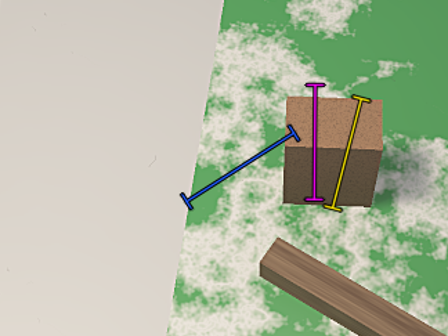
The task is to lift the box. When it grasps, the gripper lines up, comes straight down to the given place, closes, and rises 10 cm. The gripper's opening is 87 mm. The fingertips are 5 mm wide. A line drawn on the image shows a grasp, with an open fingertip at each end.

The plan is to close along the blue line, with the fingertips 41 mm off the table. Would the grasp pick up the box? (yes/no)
no
